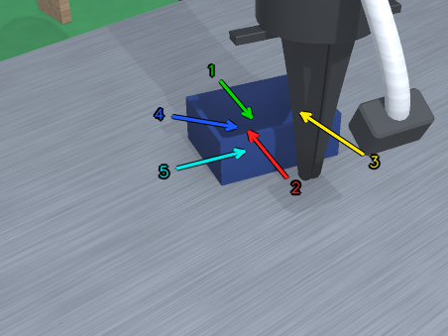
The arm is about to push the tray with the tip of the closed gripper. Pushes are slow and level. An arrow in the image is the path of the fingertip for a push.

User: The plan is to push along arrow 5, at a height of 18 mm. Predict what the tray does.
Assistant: It slides, and turns counterclockwise by about 10° (seen from above).
